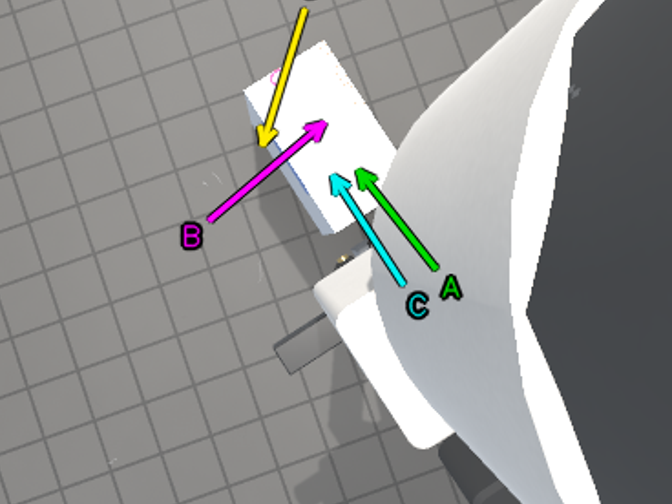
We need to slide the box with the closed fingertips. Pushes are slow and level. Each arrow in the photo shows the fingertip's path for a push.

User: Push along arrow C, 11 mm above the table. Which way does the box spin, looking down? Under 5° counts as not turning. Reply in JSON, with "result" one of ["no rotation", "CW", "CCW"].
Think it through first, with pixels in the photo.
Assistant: The push goes from (402, 283) to (333, 177).
In the photo, it goes mostly up.
The center of mass is at (323, 149). Projected to the push's height, it's at (320, 156).
The push's line passes through the center of mass.
Pushing up, through the center of mass, slides it with almost no turn.
Answer: {"result": "no rotation"}
